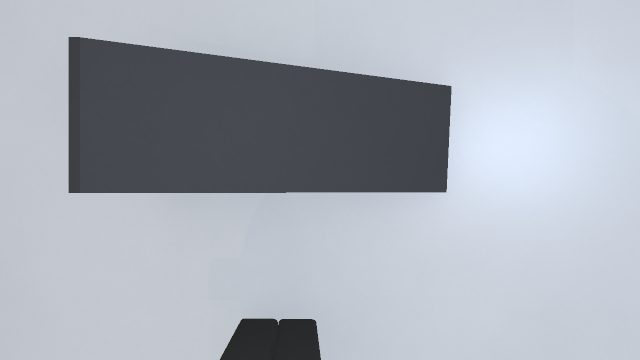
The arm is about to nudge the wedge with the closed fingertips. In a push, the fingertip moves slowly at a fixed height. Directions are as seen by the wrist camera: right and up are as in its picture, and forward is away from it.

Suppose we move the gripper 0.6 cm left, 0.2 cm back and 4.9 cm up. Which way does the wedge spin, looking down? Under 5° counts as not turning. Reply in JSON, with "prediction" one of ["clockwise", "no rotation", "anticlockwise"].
{"prediction": "no rotation"}

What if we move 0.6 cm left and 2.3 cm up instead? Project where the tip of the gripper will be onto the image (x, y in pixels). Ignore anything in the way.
(256, 256)

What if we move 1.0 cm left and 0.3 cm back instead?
(234, 357)
